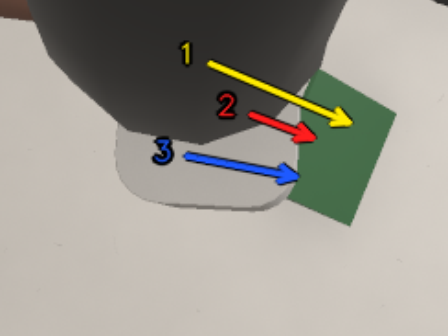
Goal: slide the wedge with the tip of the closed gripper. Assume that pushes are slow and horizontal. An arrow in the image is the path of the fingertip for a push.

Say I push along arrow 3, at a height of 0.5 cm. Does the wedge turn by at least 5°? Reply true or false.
true
